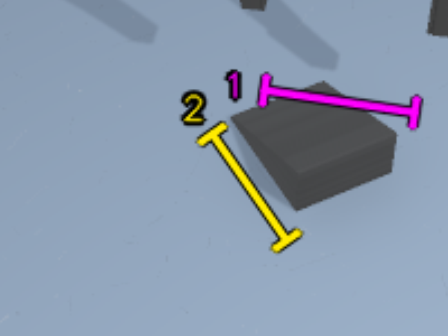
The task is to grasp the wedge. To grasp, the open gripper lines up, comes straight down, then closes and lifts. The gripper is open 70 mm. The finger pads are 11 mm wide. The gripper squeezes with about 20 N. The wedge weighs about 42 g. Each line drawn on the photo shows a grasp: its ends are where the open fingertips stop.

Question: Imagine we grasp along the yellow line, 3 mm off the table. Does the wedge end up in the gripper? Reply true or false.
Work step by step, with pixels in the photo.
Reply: Open fingertips: [212, 134] and [286, 240]
Way in: clear.
Between the pads: nothing. They close 7 mm to the side of it.
Answer: false
